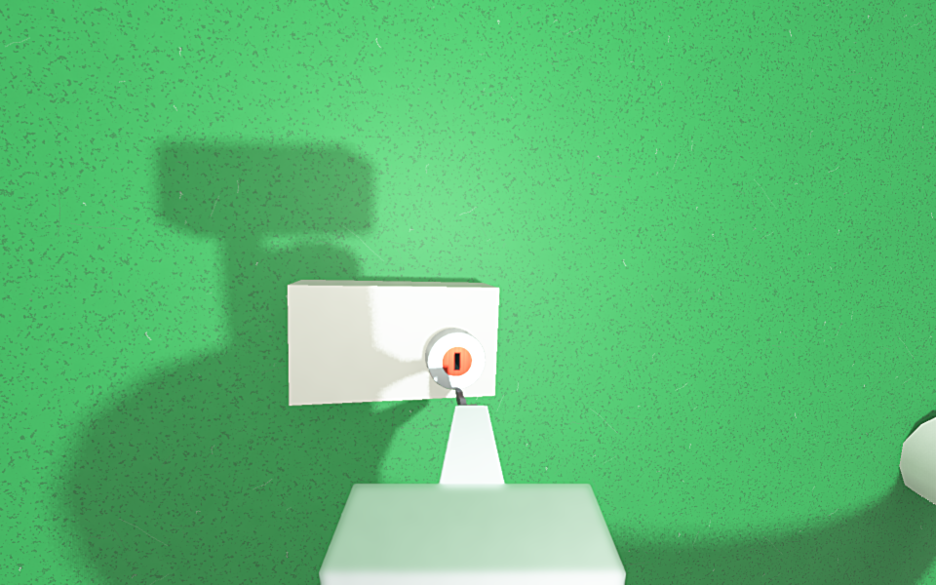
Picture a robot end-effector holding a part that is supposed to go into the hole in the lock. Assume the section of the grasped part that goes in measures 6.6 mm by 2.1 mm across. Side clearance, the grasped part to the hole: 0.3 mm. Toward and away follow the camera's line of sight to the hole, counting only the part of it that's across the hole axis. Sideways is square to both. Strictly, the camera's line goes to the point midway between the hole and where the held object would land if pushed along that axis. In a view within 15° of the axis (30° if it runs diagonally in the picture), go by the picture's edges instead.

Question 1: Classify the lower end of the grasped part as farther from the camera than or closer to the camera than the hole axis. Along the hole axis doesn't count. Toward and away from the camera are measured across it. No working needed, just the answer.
farther
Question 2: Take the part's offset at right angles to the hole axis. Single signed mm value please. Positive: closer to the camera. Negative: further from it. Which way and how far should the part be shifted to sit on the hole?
10
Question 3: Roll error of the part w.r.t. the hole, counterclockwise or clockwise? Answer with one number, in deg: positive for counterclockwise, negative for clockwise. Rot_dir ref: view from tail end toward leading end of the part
4.3
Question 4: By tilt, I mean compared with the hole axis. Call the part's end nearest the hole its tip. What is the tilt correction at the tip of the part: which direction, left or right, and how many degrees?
Left, 6.6°
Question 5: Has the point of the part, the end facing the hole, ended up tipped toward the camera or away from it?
Toward the camera
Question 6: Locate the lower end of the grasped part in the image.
(457, 390)
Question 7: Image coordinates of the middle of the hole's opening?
(457, 361)
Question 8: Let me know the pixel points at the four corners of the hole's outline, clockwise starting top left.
(454, 352), (460, 352), (460, 370), (453, 370)
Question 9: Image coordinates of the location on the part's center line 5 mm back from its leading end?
(460, 397)
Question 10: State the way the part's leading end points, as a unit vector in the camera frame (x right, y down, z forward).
[-0.20, -0.31, 0.93]
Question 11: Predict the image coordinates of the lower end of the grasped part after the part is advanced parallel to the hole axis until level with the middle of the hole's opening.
(457, 389)
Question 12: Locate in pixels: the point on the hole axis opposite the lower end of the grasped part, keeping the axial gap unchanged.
(457, 361)
